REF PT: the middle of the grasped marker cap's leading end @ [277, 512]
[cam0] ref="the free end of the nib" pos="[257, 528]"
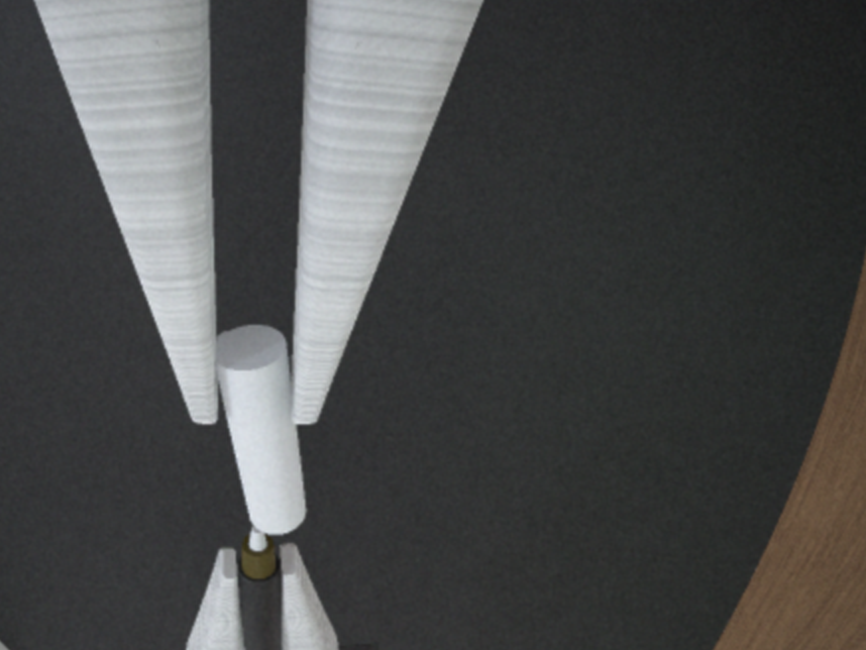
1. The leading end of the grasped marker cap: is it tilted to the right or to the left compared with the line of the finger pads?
right
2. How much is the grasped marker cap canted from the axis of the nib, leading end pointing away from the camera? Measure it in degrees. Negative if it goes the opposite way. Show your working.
If it were straight, the grasped marker cap would be seen about 40° from end-on
It's seen about 37° from end-on
Its rear end leans 40 - 37 = 3° nearer to the camera, so its leading end points further from the camera
=> 3
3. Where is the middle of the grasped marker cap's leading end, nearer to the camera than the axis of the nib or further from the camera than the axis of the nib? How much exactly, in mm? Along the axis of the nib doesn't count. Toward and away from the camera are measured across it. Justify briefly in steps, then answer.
Leading end at [277, 512], nib at [257, 528]
Gap along the axis ≈ 6.0 mm
Pushed straight on, it lands at [277, 527]
Its miss has a component of 0.7 px further from the camera
Scale that way ≈ 3.09 px/mm
Offset = 0.7 / 3.09 = 0.2 mm
=> 0.2 mm further
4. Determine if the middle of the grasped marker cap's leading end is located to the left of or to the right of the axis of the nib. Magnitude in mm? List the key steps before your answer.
Leading end at [277, 512], nib at [257, 528]
Gap along the axis ≈ 6.0 mm
Pushed straight on, it lands at [277, 527]
Its miss has a component of 20.7 px to the right
Scale that way ≈ 3.97 px/mm
Offset = 20.7 / 3.97 = 5.2 mm
=> 5.2 mm right
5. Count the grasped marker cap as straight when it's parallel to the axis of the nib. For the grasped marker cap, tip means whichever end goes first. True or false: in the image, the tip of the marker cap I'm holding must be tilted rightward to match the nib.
False
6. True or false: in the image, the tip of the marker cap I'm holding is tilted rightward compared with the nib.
True
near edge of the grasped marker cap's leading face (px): [278, 535]
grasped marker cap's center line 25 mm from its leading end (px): [265, 442]
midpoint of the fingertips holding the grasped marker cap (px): [254, 408]
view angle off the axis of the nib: 39 degrees
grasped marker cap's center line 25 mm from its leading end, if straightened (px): [277, 437]
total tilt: 6 degrees
